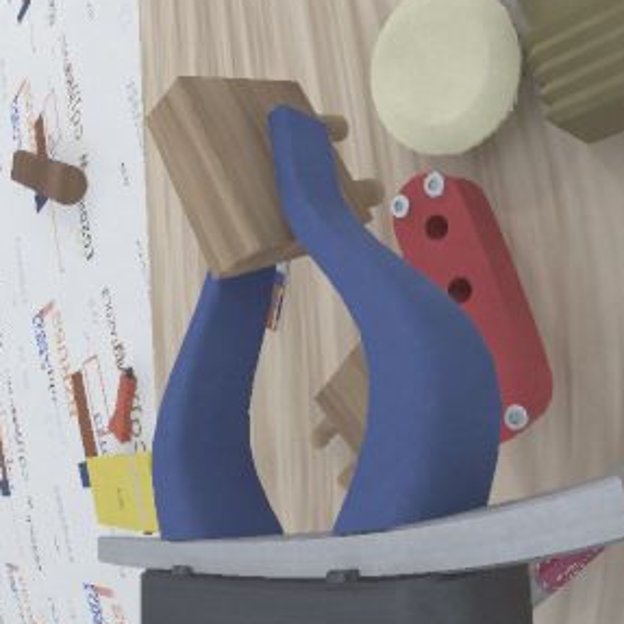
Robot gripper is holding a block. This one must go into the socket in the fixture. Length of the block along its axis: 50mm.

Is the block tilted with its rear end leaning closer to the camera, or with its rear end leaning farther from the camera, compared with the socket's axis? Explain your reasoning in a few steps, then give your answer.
If it were straight, the block would be seen about 38° from end-on
It's seen about 34° from end-on
Its rear end leans 38 - 34 = 4° closer to the camera, so its tip points farther from the camera
=> closer
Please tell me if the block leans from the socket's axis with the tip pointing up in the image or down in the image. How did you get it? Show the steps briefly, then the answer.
Tip at x=356, y=159
30 mm back along its center line: x=272, y=168
If it were straight, that would be at x=265, y=142
The difference has a component of 25.5 px down in the image
At about 5.04 px/mm, that's 25.5 / 5.04 = 5.1 mm
Its rear end leans asin(5.1 / 30) = 10° that way, so its tip points up in the image
=> up
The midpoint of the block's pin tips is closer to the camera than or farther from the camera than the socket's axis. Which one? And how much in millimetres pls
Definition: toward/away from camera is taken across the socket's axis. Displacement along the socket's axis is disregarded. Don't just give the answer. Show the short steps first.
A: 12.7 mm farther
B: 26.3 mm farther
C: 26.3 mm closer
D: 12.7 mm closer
Tip at x=356, y=159, socket at x=448, y=258
Gap along the axis ≈ 26.8 mm
Pushed straight in, it lands at x=415, y=170
Its miss has a component of 40.5 px farther from the camera
Scale that way ≈ 3.2 px/mm
Offset = 40.5 / 3.2 = 12.7 mm
=> A
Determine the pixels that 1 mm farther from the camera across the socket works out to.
3.3
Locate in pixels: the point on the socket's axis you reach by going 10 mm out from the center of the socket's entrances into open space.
x=429, y=259
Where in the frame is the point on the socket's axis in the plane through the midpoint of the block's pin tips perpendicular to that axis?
x=392, y=261
